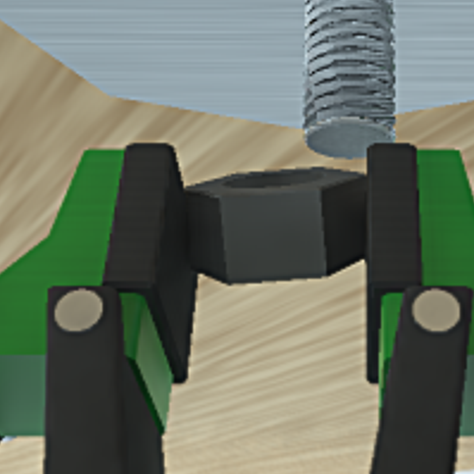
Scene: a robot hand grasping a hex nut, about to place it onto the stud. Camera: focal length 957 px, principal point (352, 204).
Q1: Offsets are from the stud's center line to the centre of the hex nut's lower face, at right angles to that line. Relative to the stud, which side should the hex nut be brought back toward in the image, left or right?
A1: Right
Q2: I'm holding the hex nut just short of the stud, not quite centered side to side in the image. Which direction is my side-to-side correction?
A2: Rightward.
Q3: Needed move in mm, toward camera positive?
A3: -3.3 mm
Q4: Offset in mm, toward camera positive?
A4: 3.3 mm
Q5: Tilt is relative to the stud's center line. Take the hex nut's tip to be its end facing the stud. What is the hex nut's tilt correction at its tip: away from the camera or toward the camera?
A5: The tip needs 29.5° away from the camera.
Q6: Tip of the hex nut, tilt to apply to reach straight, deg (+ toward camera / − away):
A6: -29.5°
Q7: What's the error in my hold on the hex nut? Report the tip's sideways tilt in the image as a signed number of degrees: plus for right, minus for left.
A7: -5.6°
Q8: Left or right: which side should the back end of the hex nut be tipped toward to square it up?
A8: Left
